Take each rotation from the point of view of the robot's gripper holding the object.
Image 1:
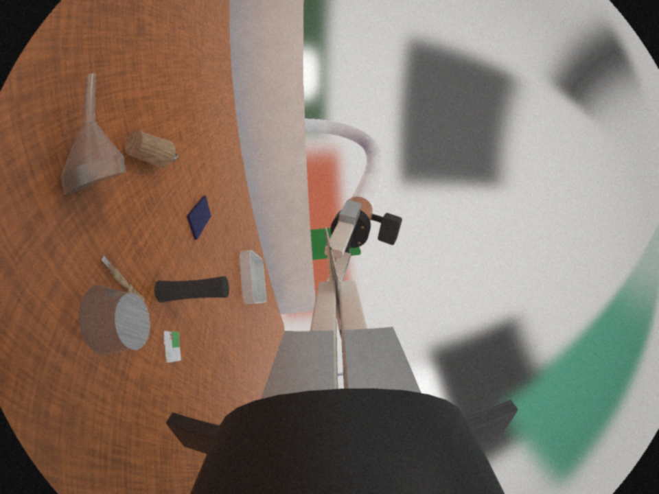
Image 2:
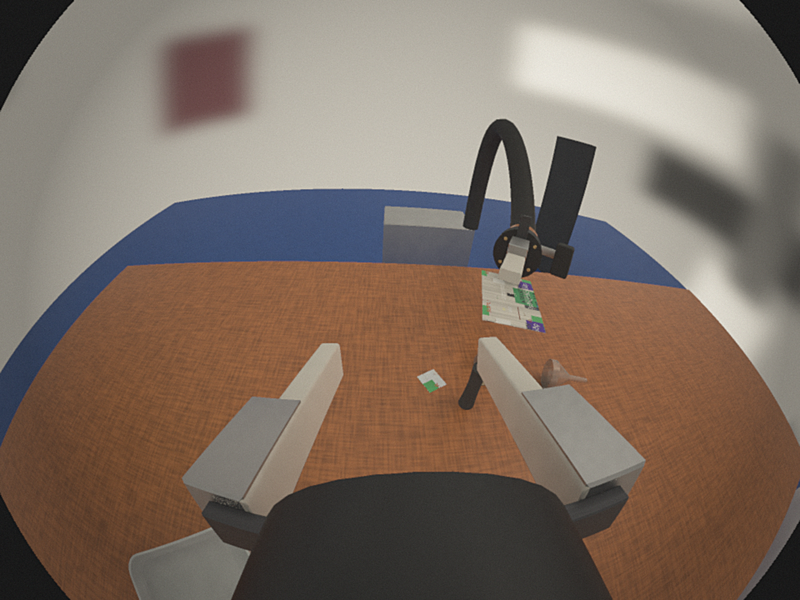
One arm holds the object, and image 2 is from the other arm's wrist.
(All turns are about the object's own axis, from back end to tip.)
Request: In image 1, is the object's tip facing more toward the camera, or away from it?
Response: away

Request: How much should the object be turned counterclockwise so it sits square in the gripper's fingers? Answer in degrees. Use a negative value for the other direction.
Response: -1
